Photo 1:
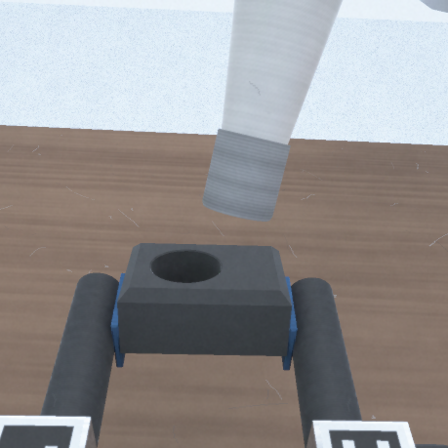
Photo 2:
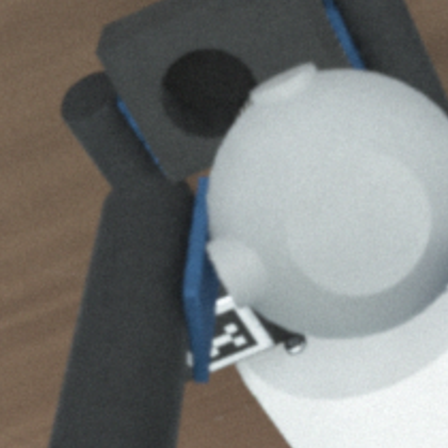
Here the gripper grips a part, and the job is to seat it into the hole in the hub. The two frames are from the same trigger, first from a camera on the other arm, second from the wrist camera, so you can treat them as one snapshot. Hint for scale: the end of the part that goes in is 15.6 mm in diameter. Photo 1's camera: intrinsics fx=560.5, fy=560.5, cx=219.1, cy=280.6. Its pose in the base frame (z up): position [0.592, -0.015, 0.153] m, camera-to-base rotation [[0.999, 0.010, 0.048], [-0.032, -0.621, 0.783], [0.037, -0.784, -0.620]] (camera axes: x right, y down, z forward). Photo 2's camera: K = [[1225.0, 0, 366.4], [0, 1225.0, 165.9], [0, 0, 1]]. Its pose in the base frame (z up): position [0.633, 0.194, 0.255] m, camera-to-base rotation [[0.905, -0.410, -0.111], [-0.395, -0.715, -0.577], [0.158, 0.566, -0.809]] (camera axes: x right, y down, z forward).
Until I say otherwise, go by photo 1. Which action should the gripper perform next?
Tilt the part's tail end 11 deg left and 14 deg to the near side, pivoting on its tip. Move the part 11.1 mm left and 5.0 mm to the far side. Then slide it straight in.
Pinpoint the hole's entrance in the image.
(186, 265)
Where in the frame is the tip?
(236, 212)
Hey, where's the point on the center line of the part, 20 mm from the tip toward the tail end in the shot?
(258, 118)
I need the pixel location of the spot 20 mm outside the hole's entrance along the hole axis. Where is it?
(186, 184)
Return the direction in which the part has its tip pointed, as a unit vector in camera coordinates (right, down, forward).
[-0.22, 0.94, 0.25]
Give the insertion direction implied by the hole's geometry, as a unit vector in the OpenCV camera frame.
[-0.03, 0.88, 0.48]
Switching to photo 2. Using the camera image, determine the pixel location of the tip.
(282, 132)
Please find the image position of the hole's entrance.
(209, 95)
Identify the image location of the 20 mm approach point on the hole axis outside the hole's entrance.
(206, 144)
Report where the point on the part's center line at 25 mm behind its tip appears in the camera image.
(302, 155)
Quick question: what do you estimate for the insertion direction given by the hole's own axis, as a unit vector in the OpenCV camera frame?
[-0.09, -0.44, 0.89]
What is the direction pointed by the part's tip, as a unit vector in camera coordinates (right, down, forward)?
[-0.18, -0.16, 0.97]
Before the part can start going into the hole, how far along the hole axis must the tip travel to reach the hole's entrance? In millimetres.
15.8 mm
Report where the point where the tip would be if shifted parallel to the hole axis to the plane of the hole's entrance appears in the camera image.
(280, 94)
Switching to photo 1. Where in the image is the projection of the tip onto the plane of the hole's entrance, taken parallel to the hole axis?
(233, 276)
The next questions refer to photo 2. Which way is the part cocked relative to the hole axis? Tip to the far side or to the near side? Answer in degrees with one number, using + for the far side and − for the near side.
17
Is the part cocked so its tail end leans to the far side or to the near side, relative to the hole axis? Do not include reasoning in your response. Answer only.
near side
